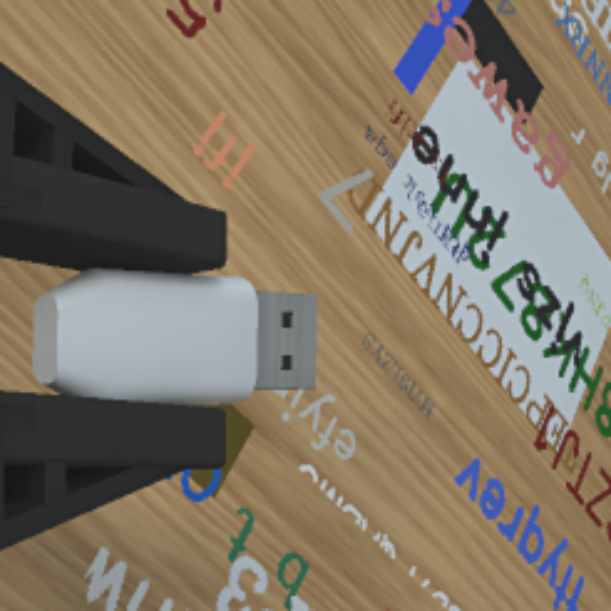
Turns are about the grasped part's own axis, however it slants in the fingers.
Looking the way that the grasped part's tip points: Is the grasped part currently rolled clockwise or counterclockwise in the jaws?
clockwise
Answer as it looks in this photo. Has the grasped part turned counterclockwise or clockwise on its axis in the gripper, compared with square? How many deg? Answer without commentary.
clockwise, 6.2 deg
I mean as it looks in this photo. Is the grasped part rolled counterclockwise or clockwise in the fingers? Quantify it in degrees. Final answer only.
clockwise, 6.2 deg
